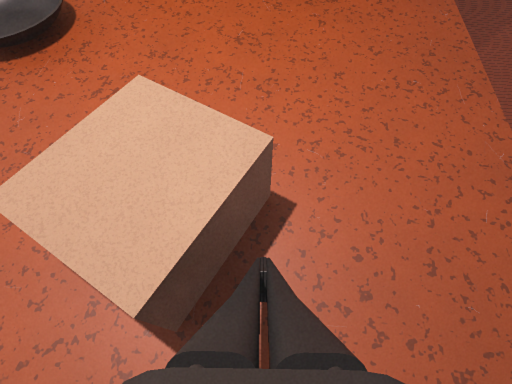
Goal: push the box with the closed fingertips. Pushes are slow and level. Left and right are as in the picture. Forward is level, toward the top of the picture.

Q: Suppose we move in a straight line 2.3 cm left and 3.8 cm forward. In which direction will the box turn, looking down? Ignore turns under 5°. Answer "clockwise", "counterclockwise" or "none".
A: counterclockwise

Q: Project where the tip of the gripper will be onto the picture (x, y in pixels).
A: (228, 214)

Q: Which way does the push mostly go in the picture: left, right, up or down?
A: up

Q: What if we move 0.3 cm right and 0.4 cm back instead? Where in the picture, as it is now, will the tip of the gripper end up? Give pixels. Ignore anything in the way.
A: (267, 277)

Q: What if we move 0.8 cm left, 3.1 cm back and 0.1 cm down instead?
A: (249, 327)

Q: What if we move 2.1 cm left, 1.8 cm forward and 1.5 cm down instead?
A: (231, 250)

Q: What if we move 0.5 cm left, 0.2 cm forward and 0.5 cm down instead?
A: (255, 270)

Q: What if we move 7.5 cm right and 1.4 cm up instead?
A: (399, 263)

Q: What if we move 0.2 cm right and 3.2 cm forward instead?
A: (265, 222)
